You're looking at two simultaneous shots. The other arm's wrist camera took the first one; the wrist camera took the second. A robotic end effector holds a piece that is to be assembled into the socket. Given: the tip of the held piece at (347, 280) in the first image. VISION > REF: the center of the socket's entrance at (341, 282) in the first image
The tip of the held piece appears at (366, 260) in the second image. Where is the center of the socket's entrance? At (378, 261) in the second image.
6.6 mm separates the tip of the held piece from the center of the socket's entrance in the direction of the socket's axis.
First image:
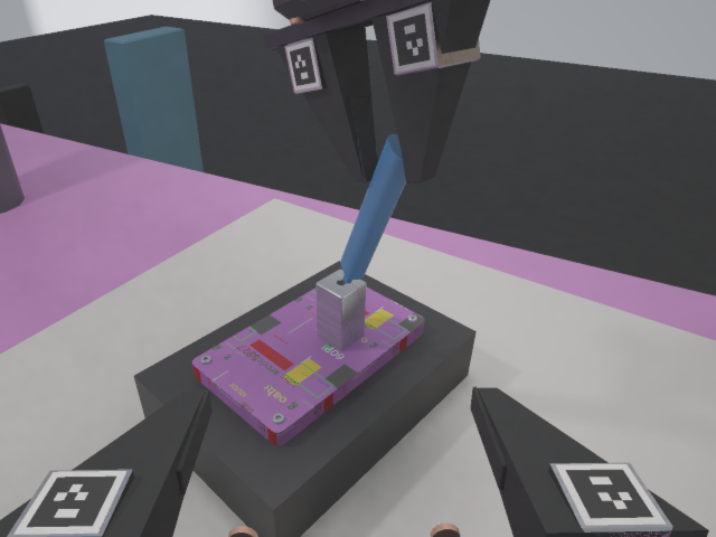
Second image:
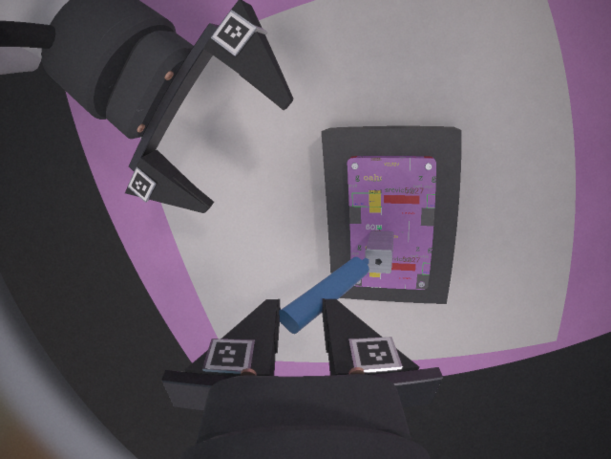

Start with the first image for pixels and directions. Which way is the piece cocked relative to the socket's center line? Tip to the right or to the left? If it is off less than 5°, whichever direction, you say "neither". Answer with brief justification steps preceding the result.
Tip at (347, 280)
50 mm back along its center line: (380, 199)
If it were straight, that would be at (349, 175)
The difference has a component of 30.8 px to the right
At about 2.61 px/mm, that's 30.8 / 2.61 = 11.8 mm
Its rear end leans asin(11.8 / 50) = 14° that way, so its tip points to the left
Final answer: Left

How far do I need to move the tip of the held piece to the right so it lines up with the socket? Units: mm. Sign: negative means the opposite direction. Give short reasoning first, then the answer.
Tip at (347, 280), socket at (341, 282)
Gap along the axis ≈ 6.6 mm
Pushed straight in, it lands at (346, 292)
Its miss has a component of 5.8 px to the right
Scale that way ≈ 2.2 px/mm
Offset = 5.8 / 2.2 = 2.6 mm
Final answer: -2.6

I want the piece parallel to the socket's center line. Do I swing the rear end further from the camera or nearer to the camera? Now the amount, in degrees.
Further, 17°

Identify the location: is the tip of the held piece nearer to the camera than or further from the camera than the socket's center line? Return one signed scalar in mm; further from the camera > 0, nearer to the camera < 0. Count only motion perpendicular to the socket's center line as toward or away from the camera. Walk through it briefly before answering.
The first image: tip at (347, 280), socket at (341, 282)
The second image: tip at (366, 260), socket at (378, 261)
Let g be the gap along the axis, d the offset away from the first image's camera, and s the offset to the right in the first image
s ≈ 2.6 mm
In the first image it looks 1.1 mm out along the axis: 0.82 g + 0.57 d = 1.1
In the second image it looks -7.5 mm across the axis (right is positive): 0.77 d - 0.64 s = -7.5
Solving: g = 6.6 mm, d = -7.6 mm
Final answer: -7.6
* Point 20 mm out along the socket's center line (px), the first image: (341, 245)
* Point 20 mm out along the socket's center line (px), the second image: (375, 277)
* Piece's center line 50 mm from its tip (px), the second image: (320, 297)
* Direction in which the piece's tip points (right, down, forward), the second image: [0.61, -0.30, 0.73]
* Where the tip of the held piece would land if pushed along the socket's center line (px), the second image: (367, 256)

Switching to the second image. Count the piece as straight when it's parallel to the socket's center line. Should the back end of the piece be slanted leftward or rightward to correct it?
It should be slanted rightward.

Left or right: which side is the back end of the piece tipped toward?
Left
